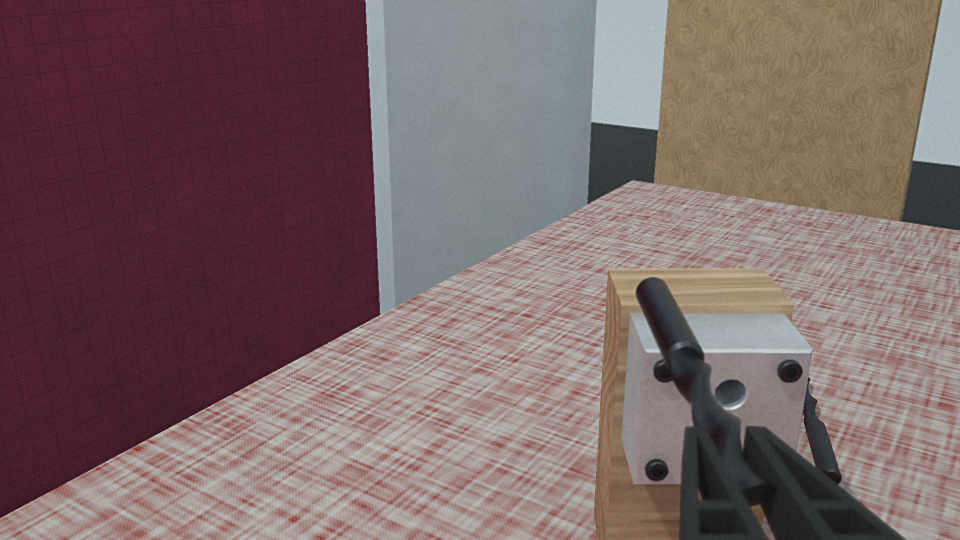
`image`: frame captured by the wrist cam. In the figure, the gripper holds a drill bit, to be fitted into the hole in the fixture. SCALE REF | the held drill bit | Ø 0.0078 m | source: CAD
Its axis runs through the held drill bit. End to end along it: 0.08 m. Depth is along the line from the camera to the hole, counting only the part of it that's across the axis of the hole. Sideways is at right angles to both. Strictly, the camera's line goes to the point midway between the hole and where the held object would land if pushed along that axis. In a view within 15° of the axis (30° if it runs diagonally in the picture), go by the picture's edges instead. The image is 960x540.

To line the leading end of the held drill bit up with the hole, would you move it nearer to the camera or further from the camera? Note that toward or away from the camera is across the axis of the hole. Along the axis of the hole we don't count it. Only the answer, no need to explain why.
further

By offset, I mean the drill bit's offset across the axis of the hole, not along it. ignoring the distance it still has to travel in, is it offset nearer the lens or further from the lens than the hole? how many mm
nearer the lens, 39 mm

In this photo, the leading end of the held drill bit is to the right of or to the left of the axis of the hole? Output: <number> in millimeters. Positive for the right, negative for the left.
-6

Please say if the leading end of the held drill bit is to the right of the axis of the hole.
no
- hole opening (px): (730, 394)
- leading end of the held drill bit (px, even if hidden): (651, 291)
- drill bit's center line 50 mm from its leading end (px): (703, 395)
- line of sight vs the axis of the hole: 33°
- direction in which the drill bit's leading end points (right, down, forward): [0.00, -0.36, 0.93]
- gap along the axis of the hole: 7 mm
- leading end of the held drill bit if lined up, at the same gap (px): (738, 408)
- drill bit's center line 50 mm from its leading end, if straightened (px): (701, 396)
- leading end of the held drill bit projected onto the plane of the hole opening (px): (646, 279)
